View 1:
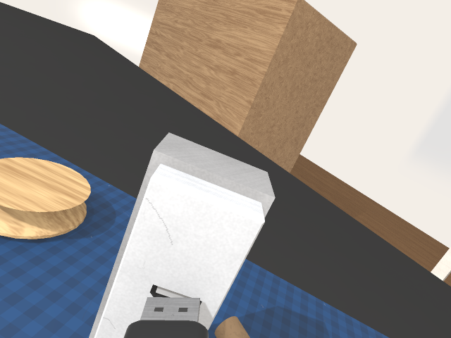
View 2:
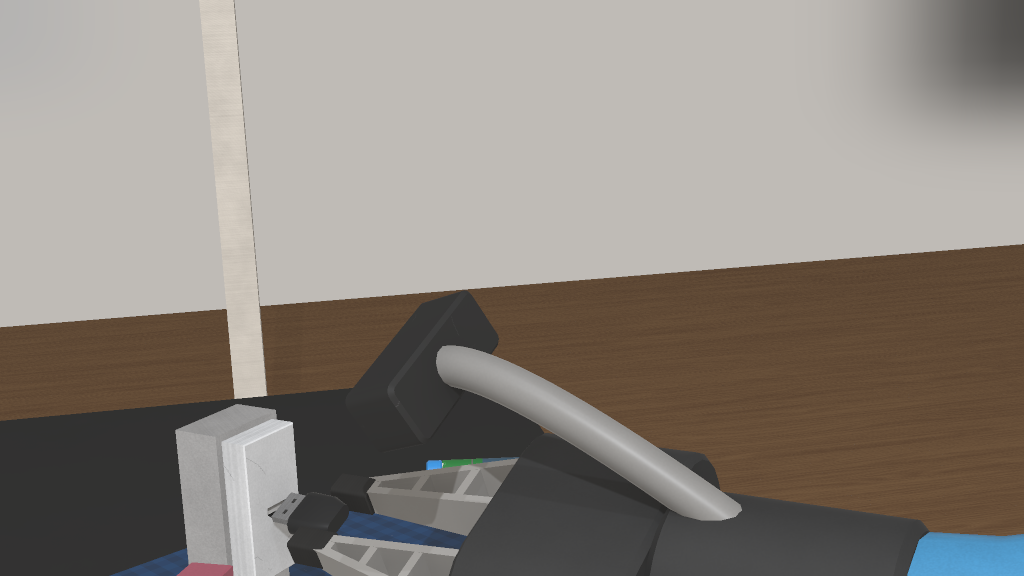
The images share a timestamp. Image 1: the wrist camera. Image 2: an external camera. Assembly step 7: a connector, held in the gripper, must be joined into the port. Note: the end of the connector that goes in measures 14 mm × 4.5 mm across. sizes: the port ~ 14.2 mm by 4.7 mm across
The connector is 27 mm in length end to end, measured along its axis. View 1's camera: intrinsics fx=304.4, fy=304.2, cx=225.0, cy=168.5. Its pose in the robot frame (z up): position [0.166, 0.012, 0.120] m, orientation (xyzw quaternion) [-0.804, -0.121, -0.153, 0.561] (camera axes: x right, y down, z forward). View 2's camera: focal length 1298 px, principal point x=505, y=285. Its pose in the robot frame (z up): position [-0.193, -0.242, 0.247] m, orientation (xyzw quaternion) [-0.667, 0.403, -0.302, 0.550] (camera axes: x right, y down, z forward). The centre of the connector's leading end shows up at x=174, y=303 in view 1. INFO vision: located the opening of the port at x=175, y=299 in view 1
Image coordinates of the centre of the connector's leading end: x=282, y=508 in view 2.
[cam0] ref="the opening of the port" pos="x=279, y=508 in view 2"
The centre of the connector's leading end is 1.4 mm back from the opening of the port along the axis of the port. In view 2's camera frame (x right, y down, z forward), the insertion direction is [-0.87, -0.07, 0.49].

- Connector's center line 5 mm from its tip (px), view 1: x=171, y=318
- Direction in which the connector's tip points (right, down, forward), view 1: [0.01, -0.38, 0.92]
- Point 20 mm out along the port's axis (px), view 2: x=320, y=516
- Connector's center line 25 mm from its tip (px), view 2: x=334, y=520
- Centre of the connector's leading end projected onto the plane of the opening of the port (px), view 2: x=279, y=507
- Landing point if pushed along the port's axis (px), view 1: x=175, y=299
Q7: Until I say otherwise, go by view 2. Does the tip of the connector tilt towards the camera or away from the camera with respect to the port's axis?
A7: Towards
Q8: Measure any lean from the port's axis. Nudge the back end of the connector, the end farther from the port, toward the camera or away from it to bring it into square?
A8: Toward the camera
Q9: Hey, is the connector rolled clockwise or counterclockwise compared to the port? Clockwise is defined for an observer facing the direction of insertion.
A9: Counterclockwise
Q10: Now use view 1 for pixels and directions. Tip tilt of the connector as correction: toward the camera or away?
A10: As correction, the tip should be tilted 2° away from the camera.
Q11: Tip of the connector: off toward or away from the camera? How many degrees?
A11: Toward, 2°
